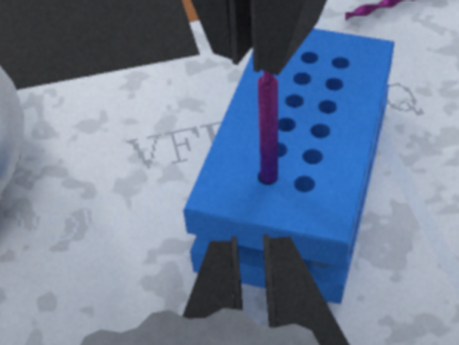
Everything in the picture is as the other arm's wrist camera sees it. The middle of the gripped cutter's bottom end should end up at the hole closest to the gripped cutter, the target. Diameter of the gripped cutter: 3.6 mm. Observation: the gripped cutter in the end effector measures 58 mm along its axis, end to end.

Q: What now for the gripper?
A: It's lined up and straight, so guide it straight in.
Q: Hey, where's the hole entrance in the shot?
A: (267, 176)
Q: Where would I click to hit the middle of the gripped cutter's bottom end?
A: (269, 176)
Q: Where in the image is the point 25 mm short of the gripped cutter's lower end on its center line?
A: (267, 85)
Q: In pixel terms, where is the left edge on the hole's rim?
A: (257, 176)
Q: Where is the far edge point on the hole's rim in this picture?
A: (267, 168)
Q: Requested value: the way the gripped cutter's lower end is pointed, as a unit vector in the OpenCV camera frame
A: [-0.01, 0.77, 0.64]
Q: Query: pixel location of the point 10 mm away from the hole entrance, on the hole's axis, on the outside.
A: (267, 142)
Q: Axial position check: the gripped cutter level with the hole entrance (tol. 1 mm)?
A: yes
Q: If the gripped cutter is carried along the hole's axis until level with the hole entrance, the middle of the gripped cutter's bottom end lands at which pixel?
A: (269, 177)
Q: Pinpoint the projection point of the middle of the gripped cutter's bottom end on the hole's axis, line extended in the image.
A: (267, 176)
